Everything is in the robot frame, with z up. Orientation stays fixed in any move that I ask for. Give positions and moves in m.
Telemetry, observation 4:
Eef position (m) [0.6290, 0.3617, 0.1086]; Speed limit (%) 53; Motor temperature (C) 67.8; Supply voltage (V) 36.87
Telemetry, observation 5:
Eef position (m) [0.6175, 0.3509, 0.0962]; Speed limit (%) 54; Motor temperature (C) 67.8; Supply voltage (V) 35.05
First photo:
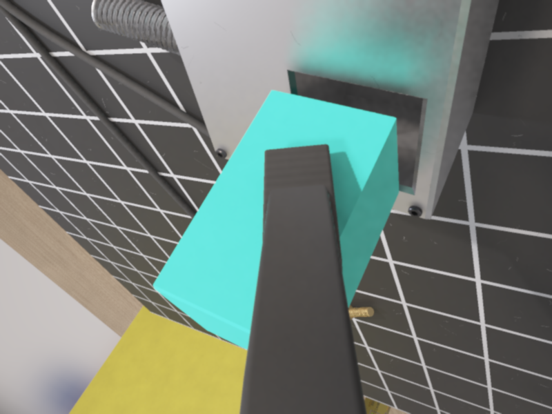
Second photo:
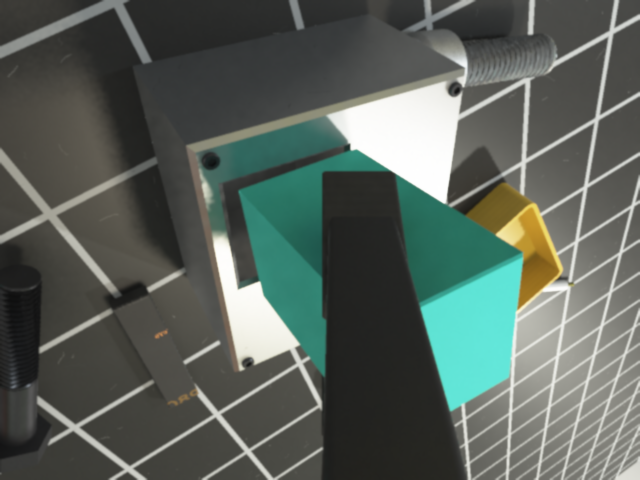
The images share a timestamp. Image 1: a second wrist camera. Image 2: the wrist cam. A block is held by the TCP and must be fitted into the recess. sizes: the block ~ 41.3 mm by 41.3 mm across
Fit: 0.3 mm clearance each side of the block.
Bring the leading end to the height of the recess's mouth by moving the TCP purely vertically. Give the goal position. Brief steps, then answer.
Now at [0.6175, 0.3509, 0.0962]
Move by [0.0000, 0.0000, -0.0043]
x: 0.6175 + 0.0000 = 0.6175
y: 0.3509 + 0.0000 = 0.3509
z: 0.0962 - 0.0043 = 0.0919
Answer: [0.6175, 0.3509, 0.0919]
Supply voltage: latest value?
35.05 V
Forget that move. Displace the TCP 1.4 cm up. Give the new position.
[0.6175, 0.3509, 0.1102]
